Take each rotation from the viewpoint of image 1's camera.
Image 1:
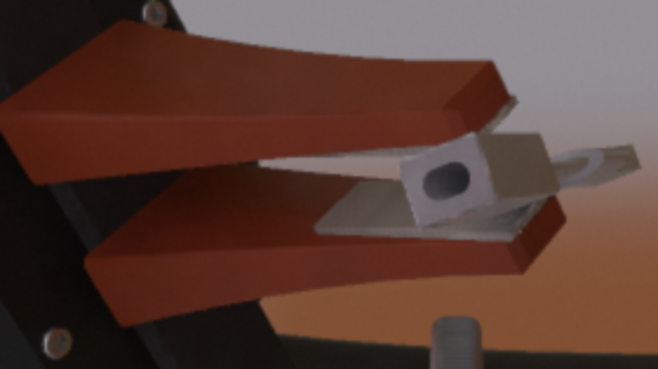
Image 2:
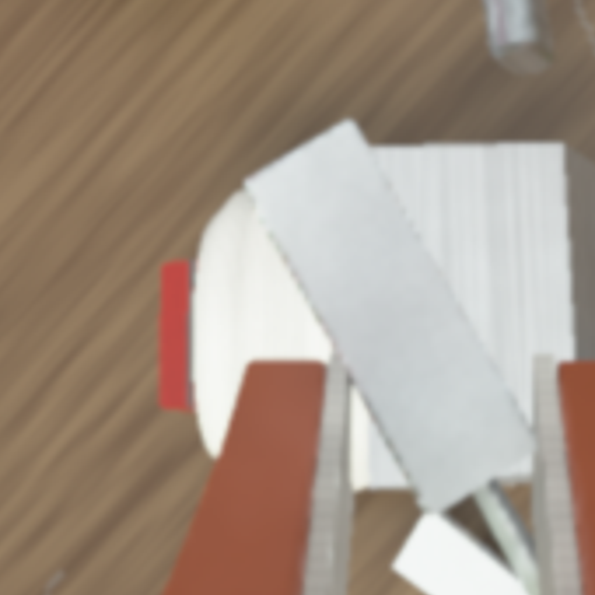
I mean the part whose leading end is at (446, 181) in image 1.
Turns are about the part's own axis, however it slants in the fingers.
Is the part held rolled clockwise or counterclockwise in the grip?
counterclockwise
